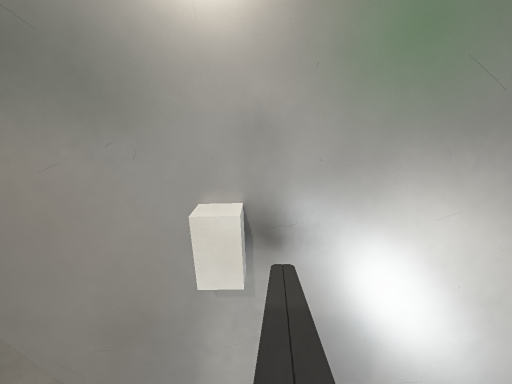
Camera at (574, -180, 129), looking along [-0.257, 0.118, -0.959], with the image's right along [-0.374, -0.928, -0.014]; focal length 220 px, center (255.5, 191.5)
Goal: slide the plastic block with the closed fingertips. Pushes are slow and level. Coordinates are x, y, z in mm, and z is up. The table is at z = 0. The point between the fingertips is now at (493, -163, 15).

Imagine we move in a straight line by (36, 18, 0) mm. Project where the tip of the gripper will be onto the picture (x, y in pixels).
(230, 227)

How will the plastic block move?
It slides, and turns counterclockwise by about 15° (seen from above).

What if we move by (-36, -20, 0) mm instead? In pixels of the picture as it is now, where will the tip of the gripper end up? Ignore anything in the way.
(331, 304)
